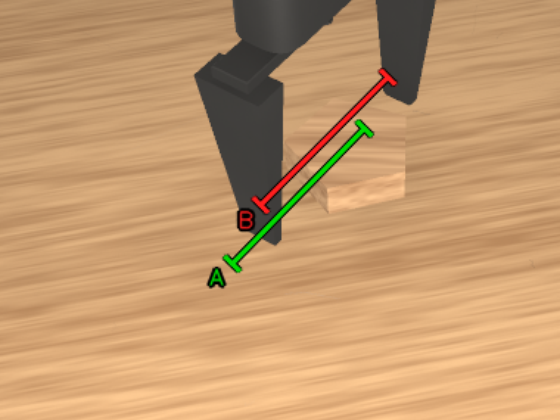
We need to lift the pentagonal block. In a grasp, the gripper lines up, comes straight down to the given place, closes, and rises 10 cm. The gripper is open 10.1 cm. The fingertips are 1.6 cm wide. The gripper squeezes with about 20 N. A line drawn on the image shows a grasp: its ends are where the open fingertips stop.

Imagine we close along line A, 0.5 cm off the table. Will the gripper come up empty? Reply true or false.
true
